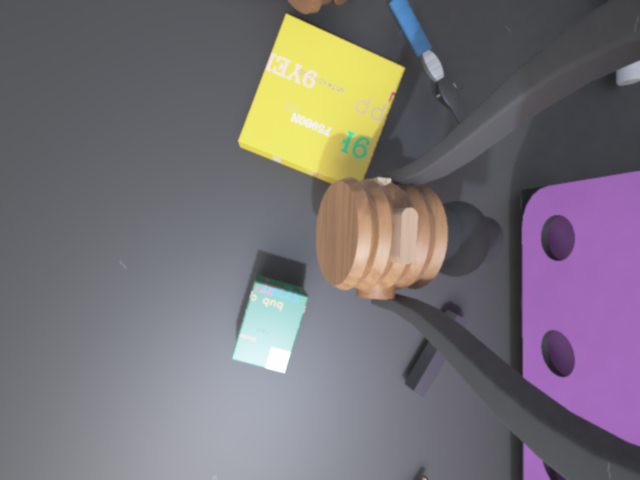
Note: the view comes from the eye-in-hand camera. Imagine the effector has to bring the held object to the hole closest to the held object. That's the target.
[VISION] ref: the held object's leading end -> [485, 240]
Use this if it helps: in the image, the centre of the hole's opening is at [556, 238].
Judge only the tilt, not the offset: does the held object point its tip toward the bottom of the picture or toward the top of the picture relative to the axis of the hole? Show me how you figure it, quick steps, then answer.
Tip at [485, 240]
50 mm back along its center line: [380, 235]
If it were straight, that would be at [368, 244]
The difference has a component of 8.0 px toward the top of the picture
At about 2.6 px/mm, that's 8.0 / 2.6 = 3.1 mm
Its tail end leans asin(3.1 / 50) = 4° that way, so its tip points toward the bottom of the picture
So: Down

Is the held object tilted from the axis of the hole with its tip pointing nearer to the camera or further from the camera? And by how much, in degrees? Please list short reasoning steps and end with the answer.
If it were straight, the held object would be seen about 59° from end-on
It's seen about 45° from end-on
Its tail end leans 59 - 45 = 14° nearer to the camera, so its tip points further from the camera
So: Further, 14 degrees

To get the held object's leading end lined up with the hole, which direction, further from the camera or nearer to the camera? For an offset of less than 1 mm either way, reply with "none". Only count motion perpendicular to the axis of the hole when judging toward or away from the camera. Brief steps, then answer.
Tip at [485, 240], hole at [556, 238]
Gap along the axis ≈ 34.8 mm
Pushed straight in, it lands at [561, 237]
Its miss has a component of 4.7 px nearer to the camera
Scale that way ≈ 1.72 px/mm
Offset = 4.7 / 1.72 = 2.7 mm
So: Further
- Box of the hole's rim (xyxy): [540, 214, 574, 261]
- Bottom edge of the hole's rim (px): [557, 261]
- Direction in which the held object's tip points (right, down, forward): [0.93, 0.03, 0.37]
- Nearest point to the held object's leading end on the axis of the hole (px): [481, 240]
